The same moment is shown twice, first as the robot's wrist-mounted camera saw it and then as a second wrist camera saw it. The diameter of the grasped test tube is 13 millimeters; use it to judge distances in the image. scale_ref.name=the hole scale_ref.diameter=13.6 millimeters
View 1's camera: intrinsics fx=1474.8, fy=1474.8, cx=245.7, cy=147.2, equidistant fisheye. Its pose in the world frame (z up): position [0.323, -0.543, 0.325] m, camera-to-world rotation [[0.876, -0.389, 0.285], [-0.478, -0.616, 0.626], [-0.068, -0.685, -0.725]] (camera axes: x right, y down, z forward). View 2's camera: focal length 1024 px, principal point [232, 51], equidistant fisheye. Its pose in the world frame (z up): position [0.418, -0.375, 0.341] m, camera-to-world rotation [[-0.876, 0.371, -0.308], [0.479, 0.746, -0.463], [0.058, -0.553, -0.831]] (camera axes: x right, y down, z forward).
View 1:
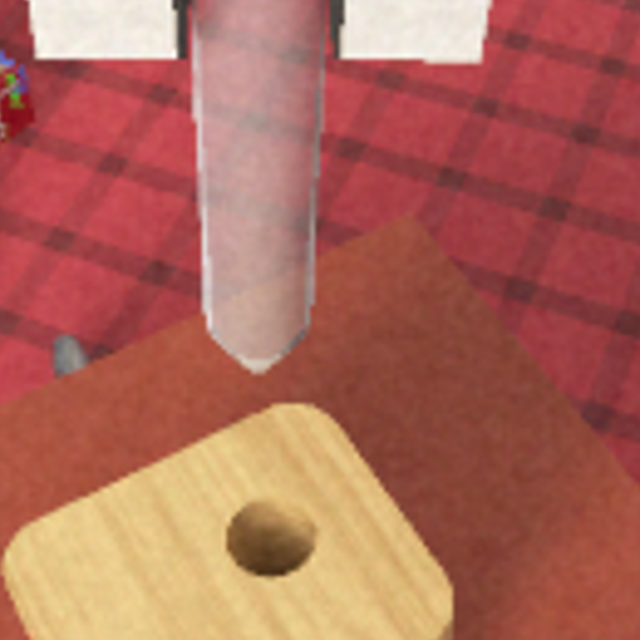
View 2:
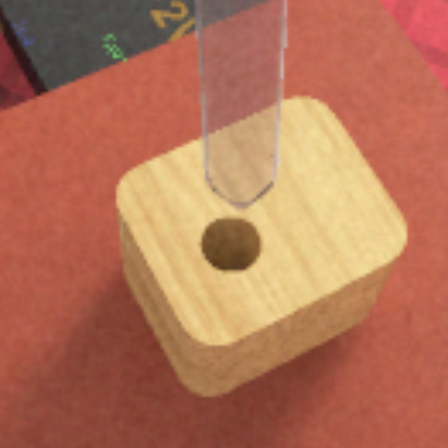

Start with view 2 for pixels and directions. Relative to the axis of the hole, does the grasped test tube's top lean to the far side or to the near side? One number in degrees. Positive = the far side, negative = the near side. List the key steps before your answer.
If it were straight, the grasped test tube would be seen about 25° from end-on
It's seen about 30° from end-on
Its top leans 30 - 25 = 5° to the far side, so its leading end points to the near side
Final answer: 5

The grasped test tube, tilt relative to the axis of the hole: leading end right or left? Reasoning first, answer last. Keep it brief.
Leading end at [240, 203]
50 mm back along its center line: [241, 33]
If it were straight, that would be at [263, 56]
The difference has a component of 25.3 px left
At about 6.83 px/mm, that's 25.3 / 6.83 = 3.7 mm
Its top leans asin(3.7 / 50) = 4° that way, so its leading end points right
Final answer: right

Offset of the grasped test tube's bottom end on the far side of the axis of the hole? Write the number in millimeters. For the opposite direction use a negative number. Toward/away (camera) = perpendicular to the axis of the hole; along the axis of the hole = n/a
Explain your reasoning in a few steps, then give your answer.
View 2: leading end at [240, 203], hole at [231, 244]
View 1: leading end at [258, 361], hole at [271, 536]
Let g be the gap along the axis, d the offset away from view 2's camera, and s the offset to the right in view 2
s ≈ 0.7 mm
In view 2 it looks 7.9 mm out along the axis: 0.39 g + 0.92 d = 7.9
In view 1 it looks 22.9 mm out along the axis: 0.47 g - 0.86 d + 0.2 s = 22.9
Solving: g = 36.1 mm, d = -6.7 mm
Final answer: -6.7

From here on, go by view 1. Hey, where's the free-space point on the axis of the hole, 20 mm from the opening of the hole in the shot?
[263, 468]

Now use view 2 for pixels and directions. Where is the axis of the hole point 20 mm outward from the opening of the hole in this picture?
[236, 206]

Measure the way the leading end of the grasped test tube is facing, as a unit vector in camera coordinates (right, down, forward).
[0.01, 0.62, 0.78]

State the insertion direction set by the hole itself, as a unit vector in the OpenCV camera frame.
[-0.06, 0.55, 0.83]

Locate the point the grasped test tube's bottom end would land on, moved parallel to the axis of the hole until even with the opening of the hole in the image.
[230, 272]

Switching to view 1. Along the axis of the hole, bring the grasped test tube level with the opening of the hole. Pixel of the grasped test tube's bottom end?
[272, 497]

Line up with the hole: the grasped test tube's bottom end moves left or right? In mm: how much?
0.8 mm left

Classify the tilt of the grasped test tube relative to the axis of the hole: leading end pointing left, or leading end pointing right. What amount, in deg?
3 degrees left
